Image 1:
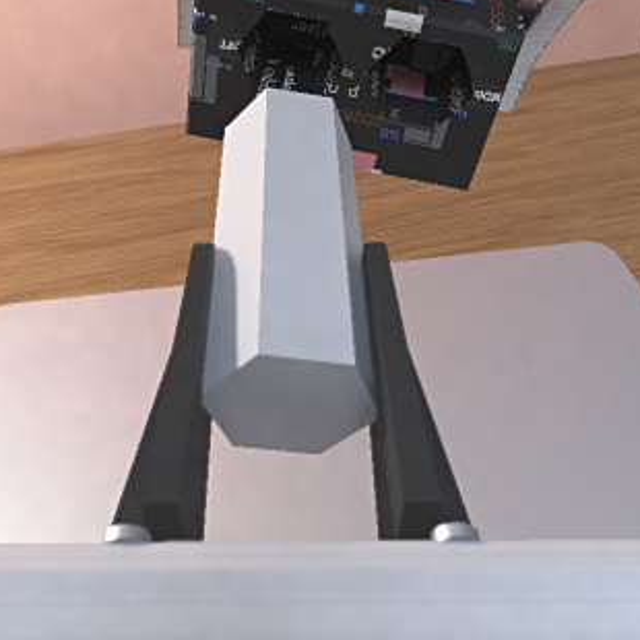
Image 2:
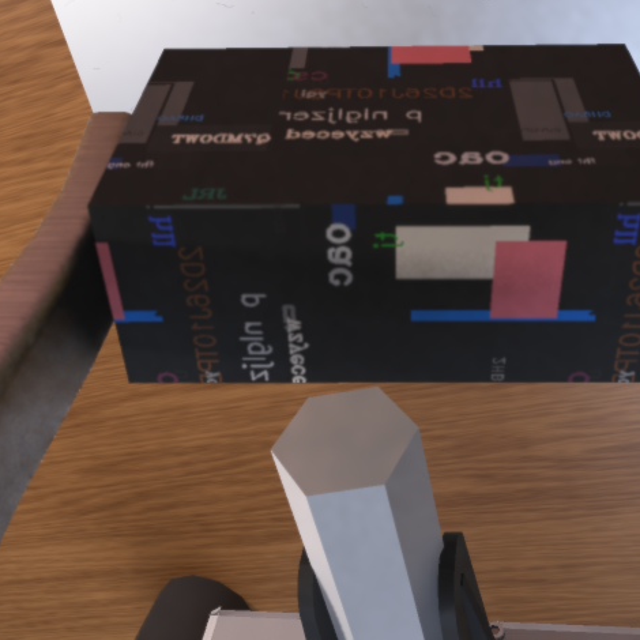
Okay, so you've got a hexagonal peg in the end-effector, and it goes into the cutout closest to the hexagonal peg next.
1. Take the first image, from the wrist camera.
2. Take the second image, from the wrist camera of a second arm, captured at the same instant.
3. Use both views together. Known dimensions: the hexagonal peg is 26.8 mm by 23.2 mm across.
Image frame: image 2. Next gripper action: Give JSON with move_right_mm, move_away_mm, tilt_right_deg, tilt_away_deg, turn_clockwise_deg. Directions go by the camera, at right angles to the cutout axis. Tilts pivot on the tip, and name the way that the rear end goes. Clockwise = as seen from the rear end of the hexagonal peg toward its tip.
{"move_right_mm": -4.5, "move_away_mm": 0.2, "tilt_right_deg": -9, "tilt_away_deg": 1, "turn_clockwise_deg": -3}
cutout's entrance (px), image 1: (289, 60)
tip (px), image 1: (288, 138)
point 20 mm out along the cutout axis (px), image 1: (275, 106)
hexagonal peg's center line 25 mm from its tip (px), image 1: (289, 221)
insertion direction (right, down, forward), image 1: [0.15, -0.60, 0.79]
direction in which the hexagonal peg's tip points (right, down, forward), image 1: [0.00, -0.62, 0.79]
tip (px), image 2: (344, 438)
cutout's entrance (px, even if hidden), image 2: (309, 310)
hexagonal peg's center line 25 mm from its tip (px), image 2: (368, 526)
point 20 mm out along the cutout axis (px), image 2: (315, 399)
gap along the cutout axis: 30 mm
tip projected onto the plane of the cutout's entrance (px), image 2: (337, 309)
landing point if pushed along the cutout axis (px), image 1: (307, 64)
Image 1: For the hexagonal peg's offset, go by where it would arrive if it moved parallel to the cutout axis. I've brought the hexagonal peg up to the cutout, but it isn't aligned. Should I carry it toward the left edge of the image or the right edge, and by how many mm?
The left edge, 4 mm
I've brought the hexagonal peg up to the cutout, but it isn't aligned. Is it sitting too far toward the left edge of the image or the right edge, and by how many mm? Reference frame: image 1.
The right edge, 4 mm
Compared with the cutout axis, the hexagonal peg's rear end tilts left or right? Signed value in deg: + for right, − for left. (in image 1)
9.0
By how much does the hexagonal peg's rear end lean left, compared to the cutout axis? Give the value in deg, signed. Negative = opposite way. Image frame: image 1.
-9.0
